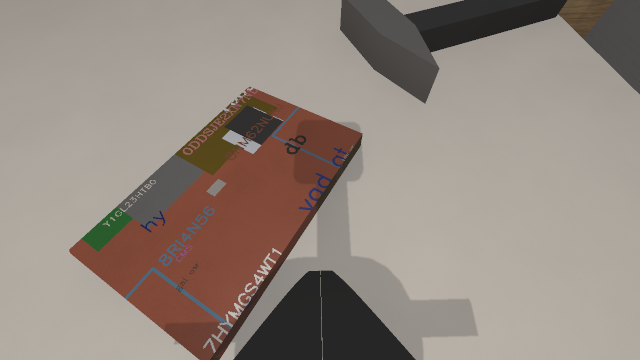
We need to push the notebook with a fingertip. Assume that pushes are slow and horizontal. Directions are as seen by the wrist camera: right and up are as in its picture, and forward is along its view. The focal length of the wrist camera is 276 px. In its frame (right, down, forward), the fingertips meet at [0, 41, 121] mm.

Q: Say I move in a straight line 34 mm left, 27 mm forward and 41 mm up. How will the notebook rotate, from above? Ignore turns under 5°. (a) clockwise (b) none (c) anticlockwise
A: c

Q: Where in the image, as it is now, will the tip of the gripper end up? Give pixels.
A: [256, 180]

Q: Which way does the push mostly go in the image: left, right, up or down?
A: up
